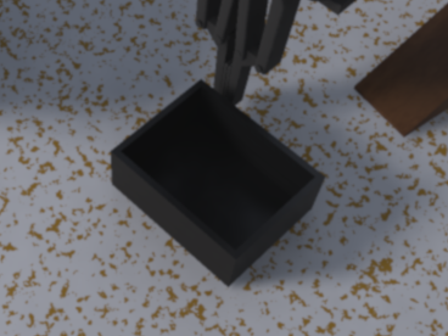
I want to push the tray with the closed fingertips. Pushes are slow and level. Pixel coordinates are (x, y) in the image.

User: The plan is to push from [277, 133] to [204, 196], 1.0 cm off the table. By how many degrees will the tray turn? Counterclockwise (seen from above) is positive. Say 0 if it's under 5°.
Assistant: 0
